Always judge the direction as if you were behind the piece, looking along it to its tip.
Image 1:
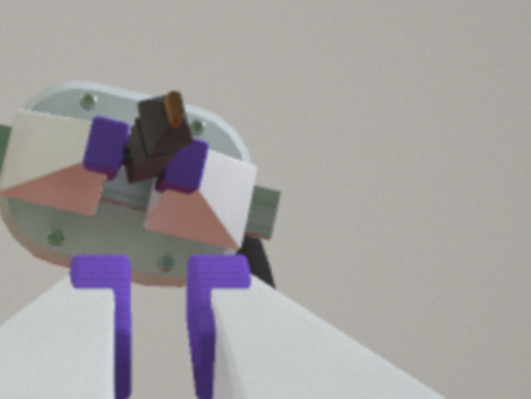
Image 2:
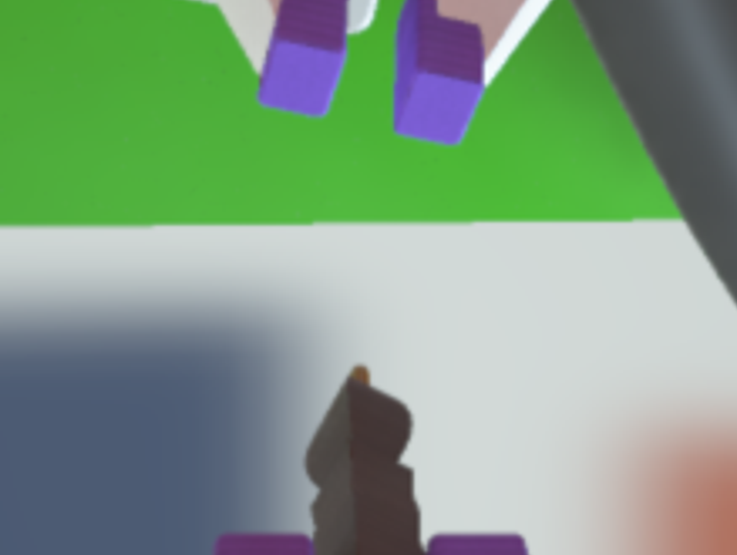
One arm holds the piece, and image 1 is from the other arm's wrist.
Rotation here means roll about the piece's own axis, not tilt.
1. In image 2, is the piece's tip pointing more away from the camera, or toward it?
away

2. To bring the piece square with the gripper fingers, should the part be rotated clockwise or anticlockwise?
anticlockwise
